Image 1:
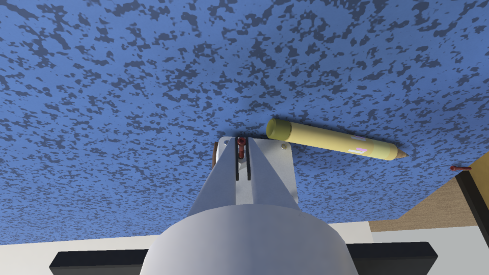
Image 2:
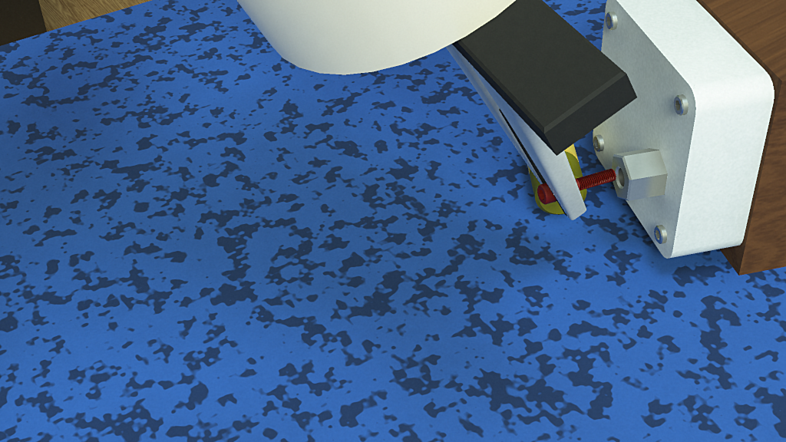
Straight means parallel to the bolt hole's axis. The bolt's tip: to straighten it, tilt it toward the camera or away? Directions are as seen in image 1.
Toward, by 3.5°.
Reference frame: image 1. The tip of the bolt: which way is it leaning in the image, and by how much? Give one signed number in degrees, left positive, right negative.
-8.7°
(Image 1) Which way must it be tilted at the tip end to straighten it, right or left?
left
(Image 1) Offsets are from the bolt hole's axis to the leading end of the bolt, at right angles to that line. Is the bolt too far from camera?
No
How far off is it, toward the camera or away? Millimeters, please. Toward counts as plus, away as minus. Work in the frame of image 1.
+1 mm
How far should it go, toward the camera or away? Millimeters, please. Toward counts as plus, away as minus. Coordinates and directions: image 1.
-1 mm
